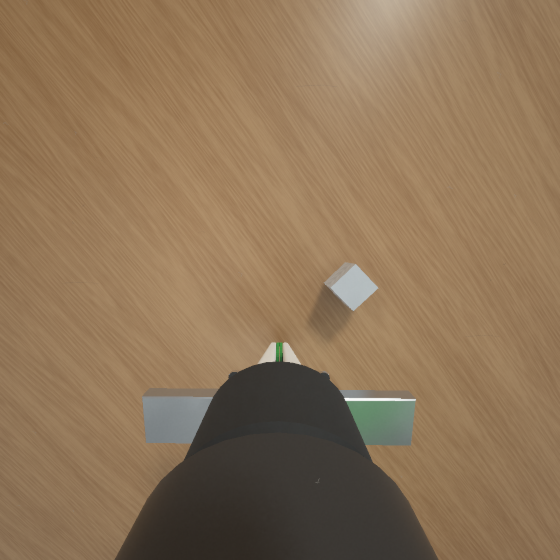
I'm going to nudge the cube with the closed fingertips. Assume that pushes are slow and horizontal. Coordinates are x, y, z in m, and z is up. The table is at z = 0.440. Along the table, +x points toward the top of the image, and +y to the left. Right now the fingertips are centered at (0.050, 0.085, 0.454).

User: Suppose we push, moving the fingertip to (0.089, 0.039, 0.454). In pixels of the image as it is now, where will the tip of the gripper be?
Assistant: (350, 295)

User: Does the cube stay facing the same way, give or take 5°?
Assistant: No.
